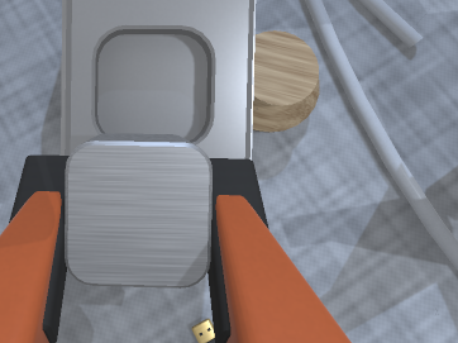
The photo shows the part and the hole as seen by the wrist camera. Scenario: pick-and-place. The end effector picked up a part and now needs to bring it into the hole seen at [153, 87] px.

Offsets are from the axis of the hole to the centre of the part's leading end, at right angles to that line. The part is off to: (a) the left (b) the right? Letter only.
a
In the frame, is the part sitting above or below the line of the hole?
Below
